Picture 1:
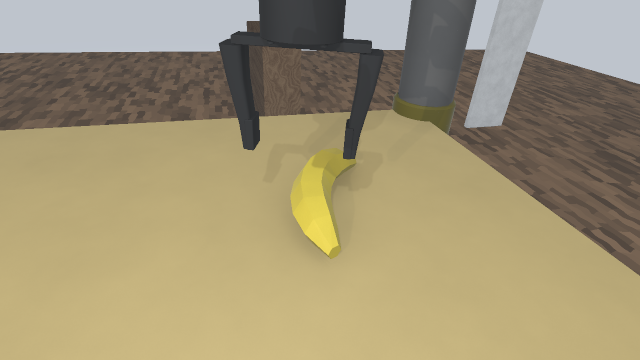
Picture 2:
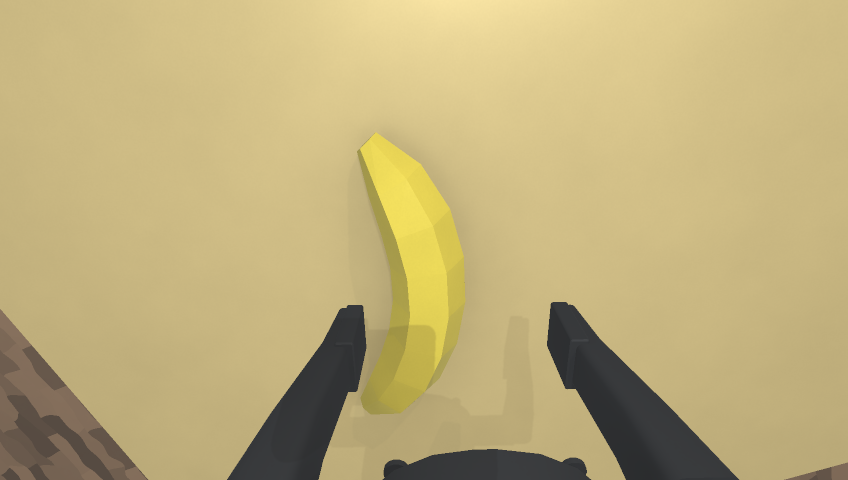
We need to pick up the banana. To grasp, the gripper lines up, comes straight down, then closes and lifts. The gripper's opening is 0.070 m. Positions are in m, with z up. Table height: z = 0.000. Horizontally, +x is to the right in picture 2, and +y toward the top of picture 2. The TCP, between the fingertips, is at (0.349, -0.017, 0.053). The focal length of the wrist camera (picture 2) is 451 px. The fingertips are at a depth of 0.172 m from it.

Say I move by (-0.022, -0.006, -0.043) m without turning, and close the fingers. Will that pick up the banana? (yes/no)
yes
